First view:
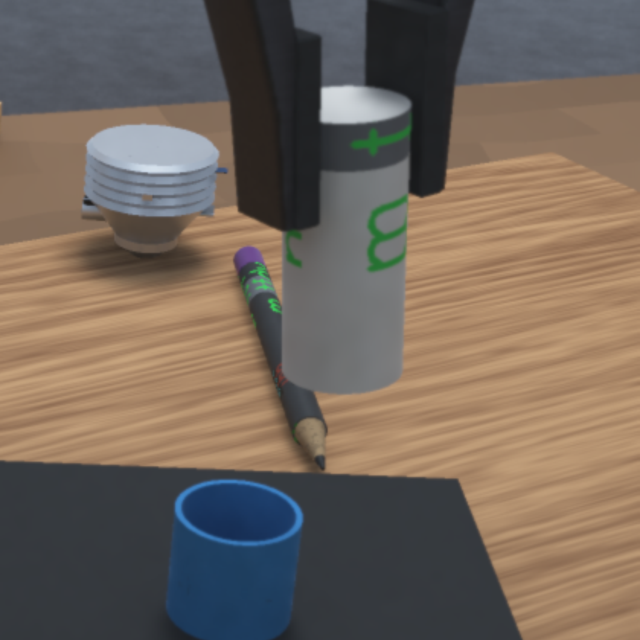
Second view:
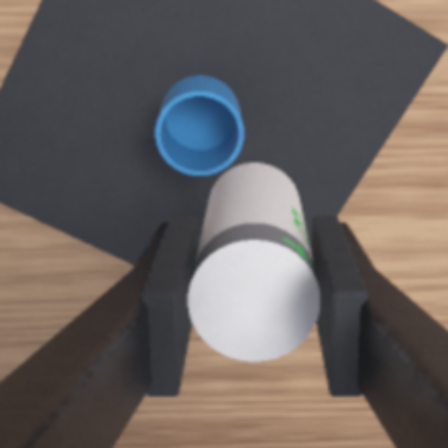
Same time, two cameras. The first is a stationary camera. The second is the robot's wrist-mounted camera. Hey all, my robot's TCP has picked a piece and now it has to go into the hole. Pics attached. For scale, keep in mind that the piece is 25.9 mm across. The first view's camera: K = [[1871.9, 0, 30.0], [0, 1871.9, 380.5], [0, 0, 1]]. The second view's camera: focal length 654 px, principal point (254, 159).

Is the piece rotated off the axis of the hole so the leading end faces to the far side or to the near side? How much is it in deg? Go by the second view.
far side, 5°
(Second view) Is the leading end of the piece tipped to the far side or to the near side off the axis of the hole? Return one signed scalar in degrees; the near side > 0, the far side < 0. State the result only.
-5
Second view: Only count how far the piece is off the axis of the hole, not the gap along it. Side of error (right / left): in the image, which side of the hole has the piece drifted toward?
Right
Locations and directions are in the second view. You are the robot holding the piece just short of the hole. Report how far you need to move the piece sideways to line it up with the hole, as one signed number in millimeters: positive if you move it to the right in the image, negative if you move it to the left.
-14.7 mm
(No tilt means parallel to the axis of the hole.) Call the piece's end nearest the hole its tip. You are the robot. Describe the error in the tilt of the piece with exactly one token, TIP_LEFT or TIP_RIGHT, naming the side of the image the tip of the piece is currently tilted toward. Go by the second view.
TIP_RIGHT
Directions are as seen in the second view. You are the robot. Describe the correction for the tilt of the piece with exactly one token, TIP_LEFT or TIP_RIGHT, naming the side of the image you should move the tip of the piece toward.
TIP_LEFT
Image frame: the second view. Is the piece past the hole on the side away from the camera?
Yes
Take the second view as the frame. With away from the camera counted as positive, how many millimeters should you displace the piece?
-11.8 mm
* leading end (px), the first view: (341, 368)
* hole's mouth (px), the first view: (238, 511)
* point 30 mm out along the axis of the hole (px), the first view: (251, 393)
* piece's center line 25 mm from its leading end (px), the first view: (343, 261)
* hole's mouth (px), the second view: (199, 134)
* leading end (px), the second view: (254, 207)
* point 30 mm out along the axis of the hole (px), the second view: (198, 163)
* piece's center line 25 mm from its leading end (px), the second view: (254, 239)
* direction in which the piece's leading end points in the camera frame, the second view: [0.00, -0.24, 0.97]
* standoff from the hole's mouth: 37.8 mm
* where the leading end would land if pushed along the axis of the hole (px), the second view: (246, 164)
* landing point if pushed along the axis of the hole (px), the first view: (322, 518)
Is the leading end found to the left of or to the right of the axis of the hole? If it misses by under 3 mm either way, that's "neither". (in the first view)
right
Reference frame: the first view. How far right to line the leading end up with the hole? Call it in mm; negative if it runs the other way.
-18.8
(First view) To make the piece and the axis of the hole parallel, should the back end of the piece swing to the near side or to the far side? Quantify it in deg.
near side, 1°
